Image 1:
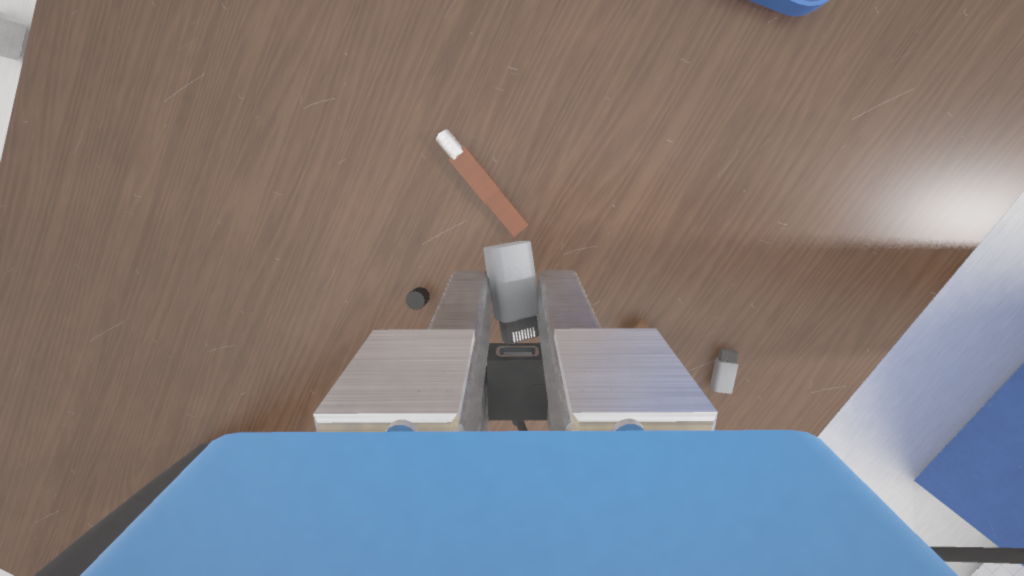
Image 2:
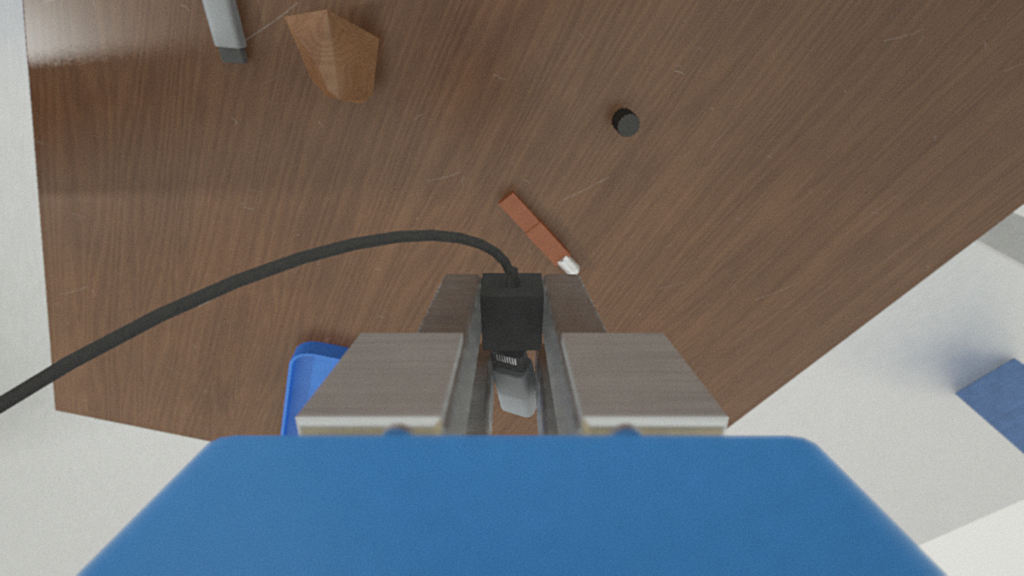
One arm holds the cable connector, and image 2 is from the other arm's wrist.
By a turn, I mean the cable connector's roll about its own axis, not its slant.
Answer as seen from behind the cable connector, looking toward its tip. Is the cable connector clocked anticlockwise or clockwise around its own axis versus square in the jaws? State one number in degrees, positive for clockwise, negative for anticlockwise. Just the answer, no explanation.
-25
